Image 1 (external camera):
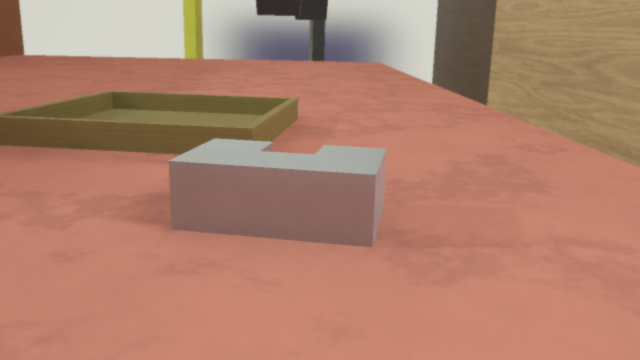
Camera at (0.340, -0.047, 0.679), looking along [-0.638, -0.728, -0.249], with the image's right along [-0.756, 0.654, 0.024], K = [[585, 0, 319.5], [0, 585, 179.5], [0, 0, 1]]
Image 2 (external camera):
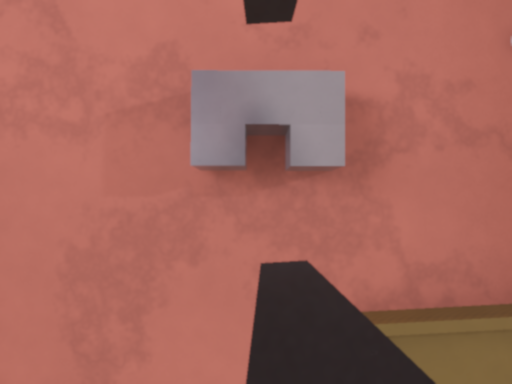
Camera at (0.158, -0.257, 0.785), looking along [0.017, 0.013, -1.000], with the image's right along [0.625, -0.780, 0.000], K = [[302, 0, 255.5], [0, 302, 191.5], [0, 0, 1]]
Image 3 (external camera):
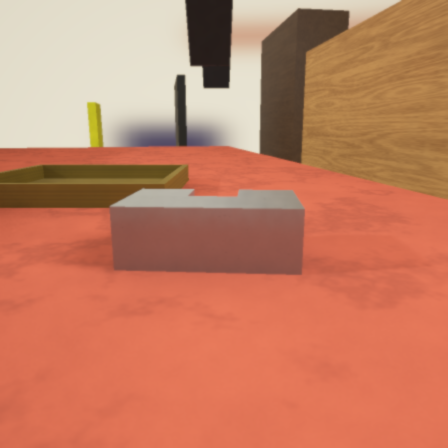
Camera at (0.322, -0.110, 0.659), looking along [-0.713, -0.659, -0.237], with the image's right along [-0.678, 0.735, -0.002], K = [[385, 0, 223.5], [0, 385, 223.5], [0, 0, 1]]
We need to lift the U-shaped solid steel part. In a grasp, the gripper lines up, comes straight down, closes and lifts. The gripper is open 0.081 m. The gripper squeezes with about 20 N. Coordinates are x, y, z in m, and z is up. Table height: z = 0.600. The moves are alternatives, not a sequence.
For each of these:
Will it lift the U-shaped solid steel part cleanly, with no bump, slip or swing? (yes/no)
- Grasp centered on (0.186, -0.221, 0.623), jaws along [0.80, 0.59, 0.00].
yes
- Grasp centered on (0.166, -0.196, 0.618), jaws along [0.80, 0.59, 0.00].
no
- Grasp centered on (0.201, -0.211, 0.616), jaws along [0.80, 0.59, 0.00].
no
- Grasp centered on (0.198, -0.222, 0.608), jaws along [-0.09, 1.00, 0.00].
no
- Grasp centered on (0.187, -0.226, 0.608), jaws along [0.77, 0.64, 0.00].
yes
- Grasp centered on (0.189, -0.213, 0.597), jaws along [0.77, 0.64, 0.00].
no
